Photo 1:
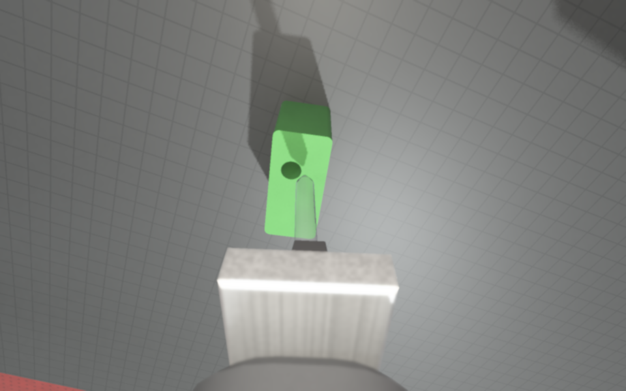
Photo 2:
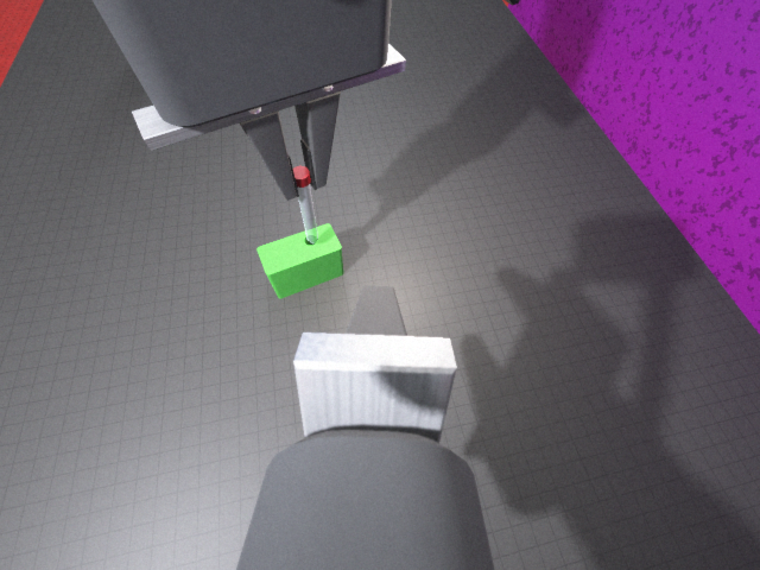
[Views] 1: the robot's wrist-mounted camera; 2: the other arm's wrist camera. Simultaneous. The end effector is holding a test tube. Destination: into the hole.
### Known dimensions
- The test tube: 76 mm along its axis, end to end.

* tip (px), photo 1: [304, 176]
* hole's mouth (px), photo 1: [291, 170]
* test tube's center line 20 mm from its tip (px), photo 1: [305, 199]
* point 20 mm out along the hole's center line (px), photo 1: [288, 192]
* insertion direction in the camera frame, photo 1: [0.02, -0.54, 0.84]
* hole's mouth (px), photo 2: [310, 240]
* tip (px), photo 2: [313, 242]
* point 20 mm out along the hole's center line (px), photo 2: [307, 224]
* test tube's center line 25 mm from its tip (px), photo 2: [310, 224]
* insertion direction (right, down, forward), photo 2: [-0.05, 0.47, 0.88]
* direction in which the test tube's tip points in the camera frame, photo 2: [-0.08, 0.43, 0.90]
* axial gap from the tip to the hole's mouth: 5 mm
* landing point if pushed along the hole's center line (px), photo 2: [314, 246]
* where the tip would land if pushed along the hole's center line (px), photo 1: [305, 171]
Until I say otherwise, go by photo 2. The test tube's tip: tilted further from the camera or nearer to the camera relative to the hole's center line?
further
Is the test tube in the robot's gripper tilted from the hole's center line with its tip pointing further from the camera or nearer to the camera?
further
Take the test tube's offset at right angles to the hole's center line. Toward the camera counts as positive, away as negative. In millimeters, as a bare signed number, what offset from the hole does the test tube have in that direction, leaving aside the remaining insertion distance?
7
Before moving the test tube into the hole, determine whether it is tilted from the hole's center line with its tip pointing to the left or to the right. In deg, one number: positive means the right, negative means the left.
-1
